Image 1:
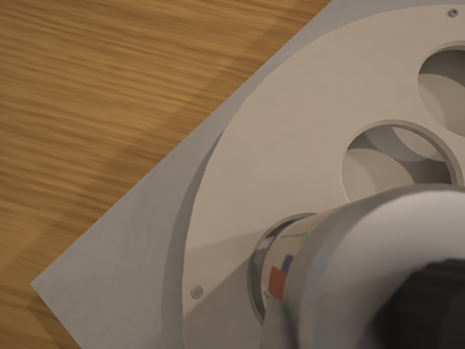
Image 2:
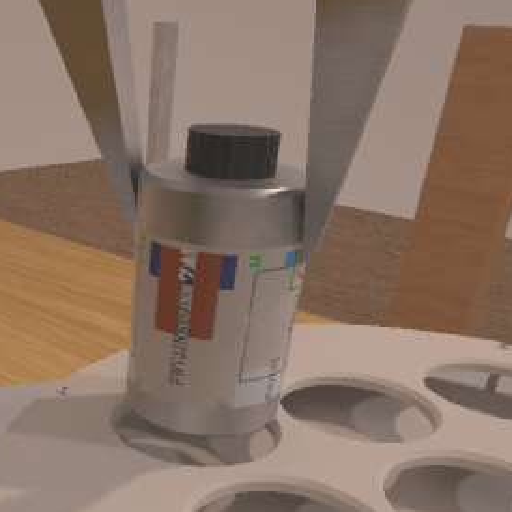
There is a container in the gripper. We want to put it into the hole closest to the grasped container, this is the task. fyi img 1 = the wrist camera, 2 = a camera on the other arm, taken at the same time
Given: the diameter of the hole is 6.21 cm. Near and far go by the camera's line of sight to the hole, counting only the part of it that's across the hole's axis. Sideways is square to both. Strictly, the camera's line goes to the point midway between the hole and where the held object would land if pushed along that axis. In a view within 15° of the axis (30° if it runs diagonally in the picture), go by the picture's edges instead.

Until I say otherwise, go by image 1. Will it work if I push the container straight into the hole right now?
Yes. It's lined up and straight, so slide it straight in.
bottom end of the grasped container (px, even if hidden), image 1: [321, 280]
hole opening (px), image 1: [314, 281]
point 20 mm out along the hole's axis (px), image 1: [328, 287]
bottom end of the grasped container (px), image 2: [200, 402]
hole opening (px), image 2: [195, 422]
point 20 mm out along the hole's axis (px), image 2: [201, 374]
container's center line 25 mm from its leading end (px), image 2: [208, 341]
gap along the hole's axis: 8.2 mm
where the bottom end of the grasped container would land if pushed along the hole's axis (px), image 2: [198, 421]
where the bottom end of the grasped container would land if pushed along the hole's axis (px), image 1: [316, 278]
